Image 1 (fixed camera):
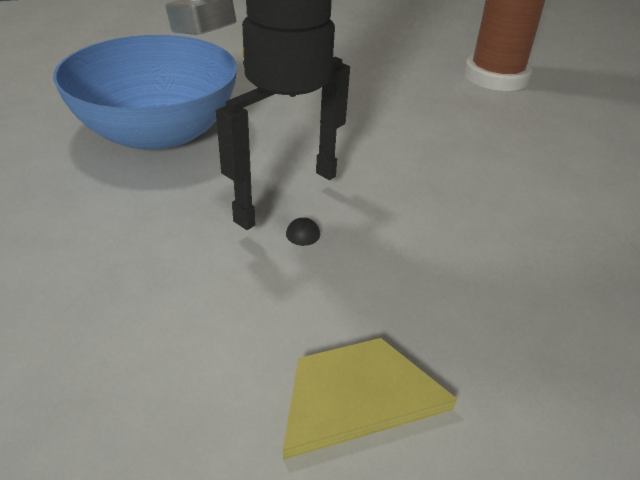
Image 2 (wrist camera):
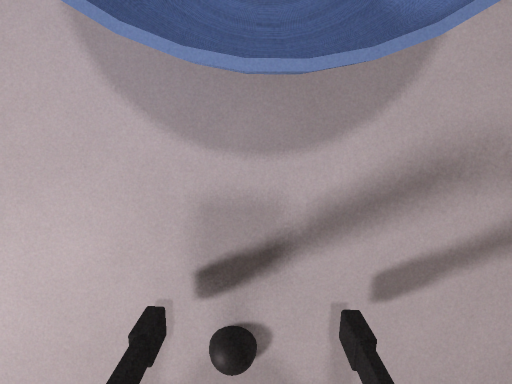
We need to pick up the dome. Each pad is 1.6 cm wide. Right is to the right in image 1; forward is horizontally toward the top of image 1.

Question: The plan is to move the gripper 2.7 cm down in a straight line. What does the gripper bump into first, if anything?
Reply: The table
